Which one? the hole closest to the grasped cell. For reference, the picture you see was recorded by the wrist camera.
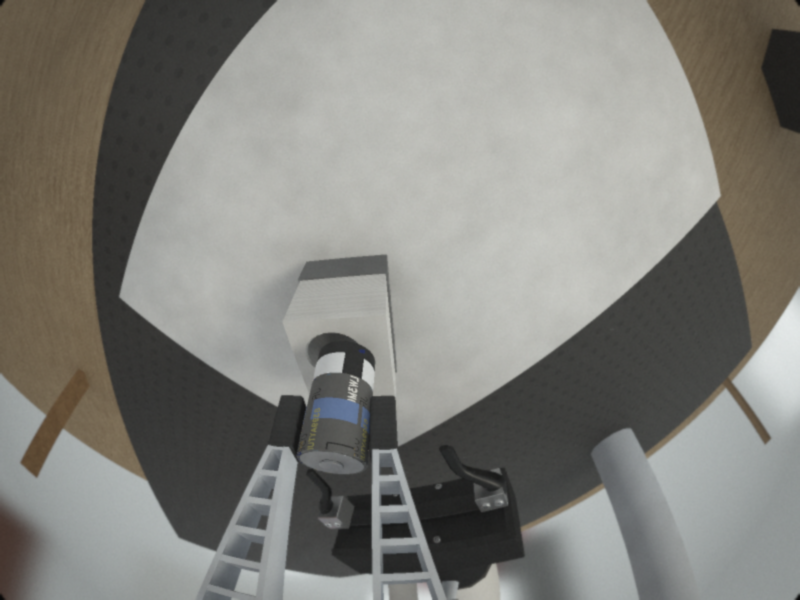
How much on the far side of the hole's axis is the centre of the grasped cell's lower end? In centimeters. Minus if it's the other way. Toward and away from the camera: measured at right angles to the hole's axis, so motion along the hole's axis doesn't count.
-0.5
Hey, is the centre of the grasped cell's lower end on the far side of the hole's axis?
No
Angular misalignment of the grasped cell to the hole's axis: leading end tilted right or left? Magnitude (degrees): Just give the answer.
2° right
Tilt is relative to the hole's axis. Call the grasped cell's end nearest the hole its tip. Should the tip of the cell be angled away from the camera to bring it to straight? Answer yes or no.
yes
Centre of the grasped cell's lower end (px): (347, 359)
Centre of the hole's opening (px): (334, 355)
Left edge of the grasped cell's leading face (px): (319, 354)
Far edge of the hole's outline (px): (332, 373)
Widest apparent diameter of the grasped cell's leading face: 57 px
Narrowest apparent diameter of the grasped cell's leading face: 35 px
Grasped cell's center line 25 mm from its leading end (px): (339, 406)
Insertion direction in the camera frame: [-0.05, -0.55, 0.84]
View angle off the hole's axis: 44°
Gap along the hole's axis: 0.6 cm
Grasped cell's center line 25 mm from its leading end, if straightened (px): (342, 402)
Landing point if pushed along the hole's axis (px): (348, 350)
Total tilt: 7°
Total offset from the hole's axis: 0.8 cm
